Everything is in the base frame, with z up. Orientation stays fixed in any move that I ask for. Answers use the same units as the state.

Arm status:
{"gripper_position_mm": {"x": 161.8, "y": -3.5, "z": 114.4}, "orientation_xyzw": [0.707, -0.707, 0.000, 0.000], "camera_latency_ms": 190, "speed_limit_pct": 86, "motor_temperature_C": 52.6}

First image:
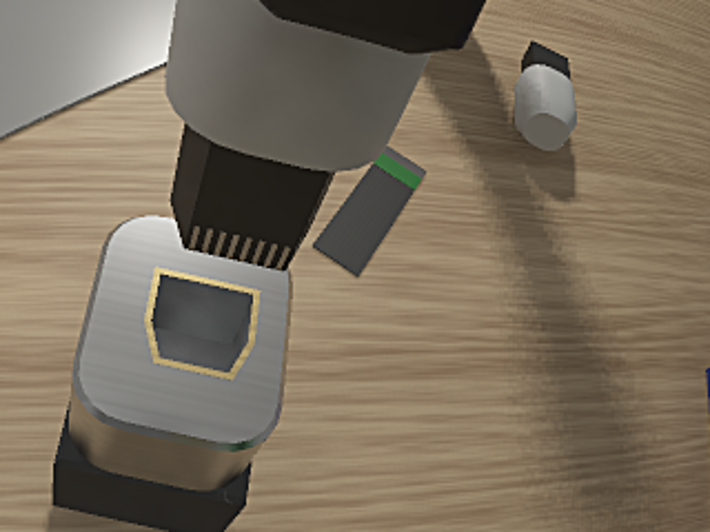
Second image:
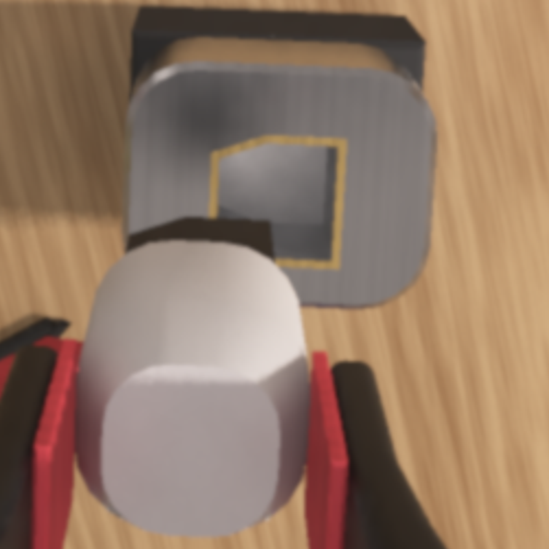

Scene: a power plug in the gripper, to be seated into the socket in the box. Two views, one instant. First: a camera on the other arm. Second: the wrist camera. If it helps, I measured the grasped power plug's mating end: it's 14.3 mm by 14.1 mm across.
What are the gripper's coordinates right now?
{"x": 161.8, "y": -3.5, "z": 114.4}

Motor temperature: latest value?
52.6 C

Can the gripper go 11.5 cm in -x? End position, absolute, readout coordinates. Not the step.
{"x": 46.8, "y": -3.5, "z": 114.4}
